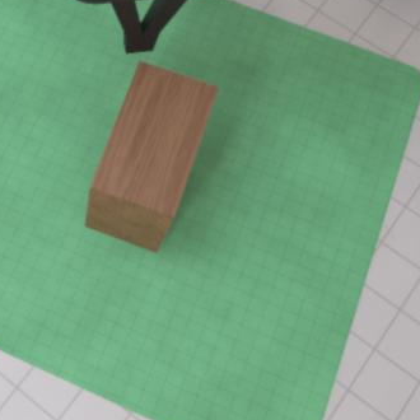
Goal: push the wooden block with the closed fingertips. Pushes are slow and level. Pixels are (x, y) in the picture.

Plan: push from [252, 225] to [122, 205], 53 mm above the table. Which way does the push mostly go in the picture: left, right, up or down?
left

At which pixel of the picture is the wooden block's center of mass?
[148, 160]

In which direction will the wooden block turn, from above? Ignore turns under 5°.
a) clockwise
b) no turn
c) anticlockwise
a
